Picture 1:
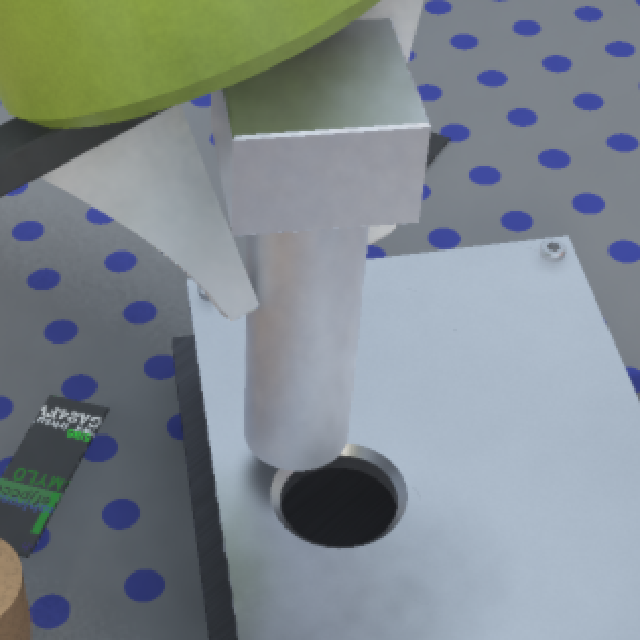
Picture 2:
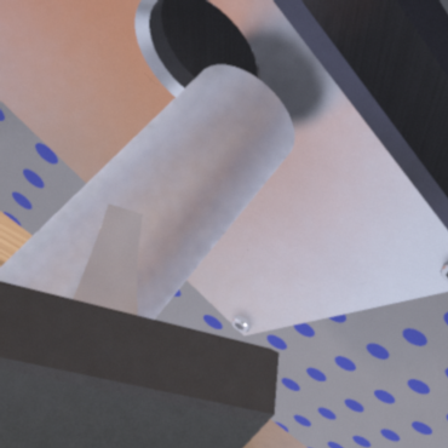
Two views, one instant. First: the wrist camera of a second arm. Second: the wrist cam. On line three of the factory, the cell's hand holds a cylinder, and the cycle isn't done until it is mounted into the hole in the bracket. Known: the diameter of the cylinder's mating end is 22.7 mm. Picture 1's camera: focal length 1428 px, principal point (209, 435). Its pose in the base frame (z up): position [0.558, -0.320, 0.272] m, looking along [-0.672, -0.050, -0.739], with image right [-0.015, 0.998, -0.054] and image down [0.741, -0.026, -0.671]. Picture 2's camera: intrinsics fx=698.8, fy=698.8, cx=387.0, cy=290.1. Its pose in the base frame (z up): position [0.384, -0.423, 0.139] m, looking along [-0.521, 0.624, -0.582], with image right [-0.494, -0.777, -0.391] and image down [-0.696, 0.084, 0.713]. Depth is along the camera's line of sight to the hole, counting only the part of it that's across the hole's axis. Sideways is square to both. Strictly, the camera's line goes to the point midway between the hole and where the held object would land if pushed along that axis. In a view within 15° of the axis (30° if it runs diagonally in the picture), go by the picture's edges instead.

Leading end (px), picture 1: (296, 431)
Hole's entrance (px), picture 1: (339, 493)
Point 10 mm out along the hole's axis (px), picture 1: (339, 462)
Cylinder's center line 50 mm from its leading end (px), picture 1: (306, 251)
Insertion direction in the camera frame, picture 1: [0.05, 0.67, 0.74]
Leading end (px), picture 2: (244, 115)
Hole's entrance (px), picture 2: (197, 58)
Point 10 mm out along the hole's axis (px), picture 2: (169, 84)
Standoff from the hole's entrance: 6.7 mm
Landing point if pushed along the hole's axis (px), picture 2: (261, 97)
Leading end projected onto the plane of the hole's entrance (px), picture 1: (296, 452)

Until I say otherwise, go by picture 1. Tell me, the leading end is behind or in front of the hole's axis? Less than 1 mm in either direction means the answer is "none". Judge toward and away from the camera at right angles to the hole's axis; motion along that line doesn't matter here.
Behind

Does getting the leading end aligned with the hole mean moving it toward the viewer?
Yes

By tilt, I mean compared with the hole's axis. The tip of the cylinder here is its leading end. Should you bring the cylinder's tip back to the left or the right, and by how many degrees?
The right, 3°

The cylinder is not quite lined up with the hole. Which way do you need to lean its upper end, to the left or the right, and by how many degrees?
To the left, 3°

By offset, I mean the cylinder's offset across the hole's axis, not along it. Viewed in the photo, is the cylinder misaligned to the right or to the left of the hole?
Left

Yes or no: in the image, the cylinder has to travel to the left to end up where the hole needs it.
No

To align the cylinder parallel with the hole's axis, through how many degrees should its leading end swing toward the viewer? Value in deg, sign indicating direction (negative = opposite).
-1
